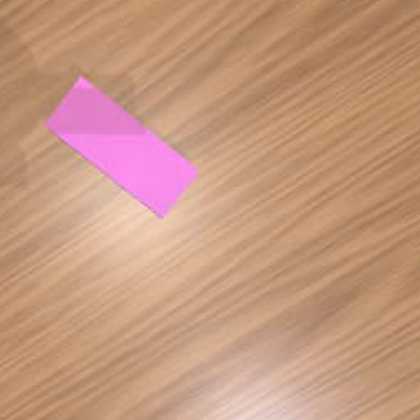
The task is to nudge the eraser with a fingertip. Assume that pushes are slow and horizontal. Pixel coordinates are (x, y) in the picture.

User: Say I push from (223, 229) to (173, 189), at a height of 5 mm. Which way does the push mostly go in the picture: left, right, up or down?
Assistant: left

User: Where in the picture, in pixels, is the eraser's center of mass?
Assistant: (122, 149)

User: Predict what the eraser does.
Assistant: It slides along with almost no turn.
